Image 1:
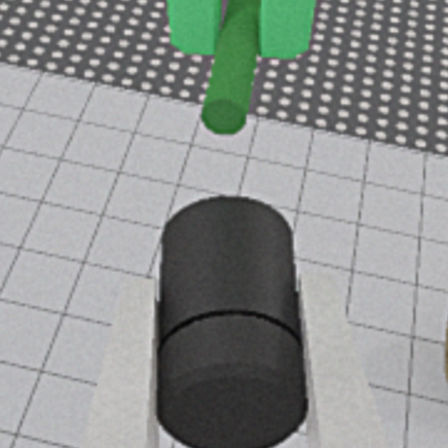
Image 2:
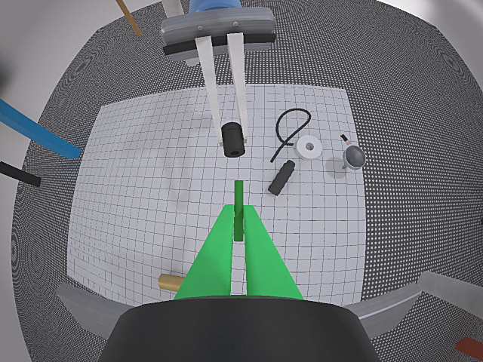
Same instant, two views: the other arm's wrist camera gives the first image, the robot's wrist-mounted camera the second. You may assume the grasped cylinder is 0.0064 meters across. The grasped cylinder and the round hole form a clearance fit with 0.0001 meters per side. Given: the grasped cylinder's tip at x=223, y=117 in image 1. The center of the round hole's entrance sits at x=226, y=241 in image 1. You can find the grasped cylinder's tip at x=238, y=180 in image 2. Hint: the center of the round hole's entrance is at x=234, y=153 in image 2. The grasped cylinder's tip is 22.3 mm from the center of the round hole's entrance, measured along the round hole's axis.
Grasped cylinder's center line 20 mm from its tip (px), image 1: x=239, y=40
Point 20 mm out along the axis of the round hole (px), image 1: x=223, y=128
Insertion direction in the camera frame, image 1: [0.02, 0.58, -0.82]
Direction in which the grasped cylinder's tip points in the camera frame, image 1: [-0.12, 0.48, -0.87]
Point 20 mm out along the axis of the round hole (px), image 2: x=238, y=177
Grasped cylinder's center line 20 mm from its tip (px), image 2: x=238, y=208
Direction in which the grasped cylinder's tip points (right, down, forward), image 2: [0.00, -0.98, 0.20]
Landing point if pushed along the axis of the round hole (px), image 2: x=234, y=153
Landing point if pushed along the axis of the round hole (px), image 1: x=227, y=242

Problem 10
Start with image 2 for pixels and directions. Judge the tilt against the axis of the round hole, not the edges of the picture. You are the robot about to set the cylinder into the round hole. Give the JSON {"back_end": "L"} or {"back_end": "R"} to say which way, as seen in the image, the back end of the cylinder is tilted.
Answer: {"back_end": "L"}

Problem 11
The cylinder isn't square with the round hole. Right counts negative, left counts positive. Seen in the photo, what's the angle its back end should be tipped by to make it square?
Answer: -8.4°

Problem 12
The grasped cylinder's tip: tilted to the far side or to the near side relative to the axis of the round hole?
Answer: Near side

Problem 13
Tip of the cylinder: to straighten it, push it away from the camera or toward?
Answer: Away

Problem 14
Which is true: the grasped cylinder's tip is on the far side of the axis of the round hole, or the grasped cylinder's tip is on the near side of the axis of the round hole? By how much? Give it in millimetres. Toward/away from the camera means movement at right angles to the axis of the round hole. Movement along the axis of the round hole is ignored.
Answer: 0.0 mm

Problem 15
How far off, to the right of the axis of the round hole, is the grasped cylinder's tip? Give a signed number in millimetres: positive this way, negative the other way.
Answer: -0.1

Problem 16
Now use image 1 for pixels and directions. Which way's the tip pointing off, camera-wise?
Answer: Toward the camera.

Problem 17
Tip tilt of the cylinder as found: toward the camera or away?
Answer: As found, the tip is tilted 6.4° toward the camera.
